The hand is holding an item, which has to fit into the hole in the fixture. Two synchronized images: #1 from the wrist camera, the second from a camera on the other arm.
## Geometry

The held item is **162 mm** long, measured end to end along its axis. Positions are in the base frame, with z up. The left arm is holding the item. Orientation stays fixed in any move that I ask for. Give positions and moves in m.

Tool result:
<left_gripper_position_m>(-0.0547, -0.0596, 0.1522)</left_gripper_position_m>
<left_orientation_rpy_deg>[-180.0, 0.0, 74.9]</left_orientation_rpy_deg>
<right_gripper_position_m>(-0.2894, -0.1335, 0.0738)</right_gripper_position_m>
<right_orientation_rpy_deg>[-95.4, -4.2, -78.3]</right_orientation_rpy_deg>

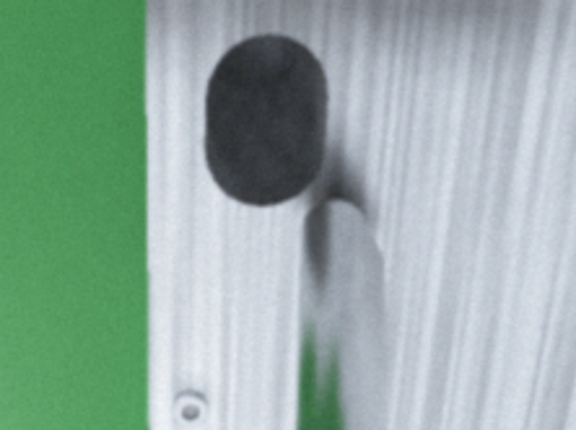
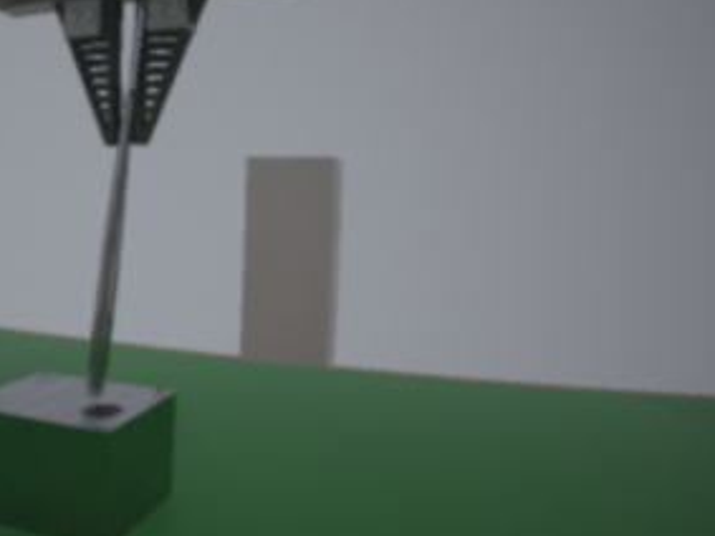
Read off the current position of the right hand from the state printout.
(-0.2894, -0.1335, 0.0738)

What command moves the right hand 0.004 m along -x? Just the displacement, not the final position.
(-0.0040, 0.0000, 0.0000)
